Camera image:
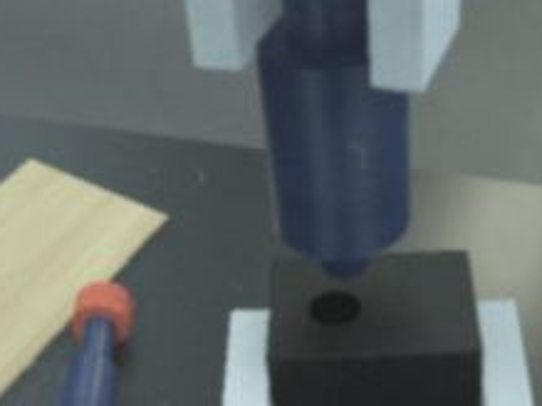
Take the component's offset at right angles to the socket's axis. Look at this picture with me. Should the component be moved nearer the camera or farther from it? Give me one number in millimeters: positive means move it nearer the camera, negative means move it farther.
+2.9 mm
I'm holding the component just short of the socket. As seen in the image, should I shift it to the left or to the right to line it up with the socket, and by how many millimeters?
To the left, 1.4 mm
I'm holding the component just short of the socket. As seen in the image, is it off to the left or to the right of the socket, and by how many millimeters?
To the right, 1.4 mm
